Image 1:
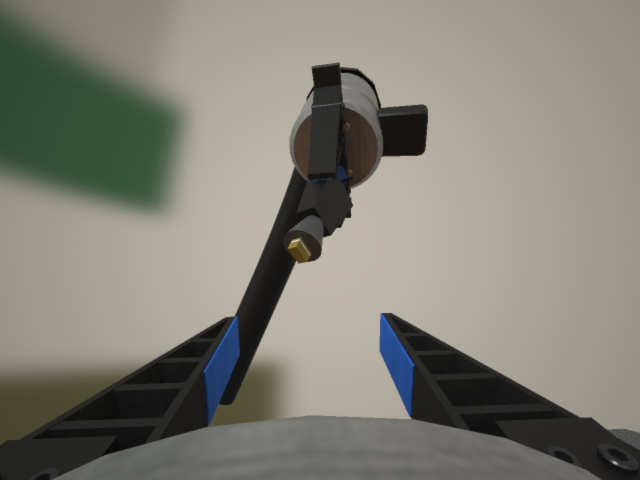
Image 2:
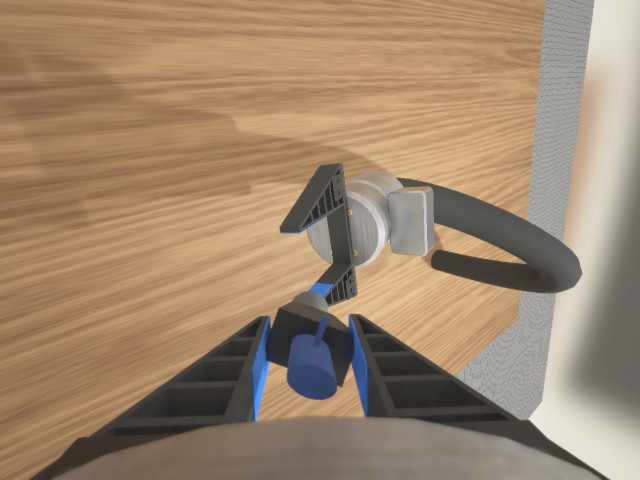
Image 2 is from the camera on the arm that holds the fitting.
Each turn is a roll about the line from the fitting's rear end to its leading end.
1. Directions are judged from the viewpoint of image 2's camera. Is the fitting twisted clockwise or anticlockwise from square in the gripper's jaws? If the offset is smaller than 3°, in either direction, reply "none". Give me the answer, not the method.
Clockwise
